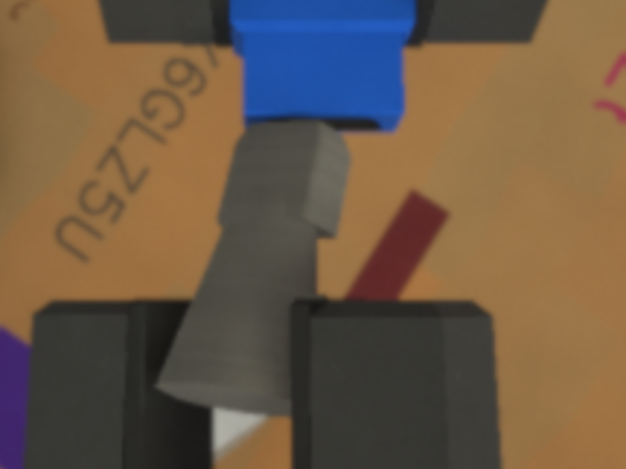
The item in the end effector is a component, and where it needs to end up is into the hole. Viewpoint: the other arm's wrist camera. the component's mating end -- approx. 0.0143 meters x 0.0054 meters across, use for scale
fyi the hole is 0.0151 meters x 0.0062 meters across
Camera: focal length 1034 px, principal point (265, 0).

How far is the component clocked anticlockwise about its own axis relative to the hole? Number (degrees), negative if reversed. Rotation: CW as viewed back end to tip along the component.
31

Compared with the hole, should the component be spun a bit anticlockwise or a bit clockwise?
clockwise

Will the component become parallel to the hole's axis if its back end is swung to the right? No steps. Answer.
yes

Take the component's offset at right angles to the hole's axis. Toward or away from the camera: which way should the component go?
Away from the camera

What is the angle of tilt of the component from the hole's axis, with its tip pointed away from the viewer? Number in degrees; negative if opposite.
12
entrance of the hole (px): (321, 124)
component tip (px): (291, 130)
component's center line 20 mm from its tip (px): (254, 299)
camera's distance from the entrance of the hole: 12.5 cm
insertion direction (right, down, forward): [0.00, -0.94, 0.34]
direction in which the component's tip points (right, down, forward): [0.21, -0.83, 0.52]
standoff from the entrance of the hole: 1.6 mm
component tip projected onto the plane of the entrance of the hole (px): (291, 117)
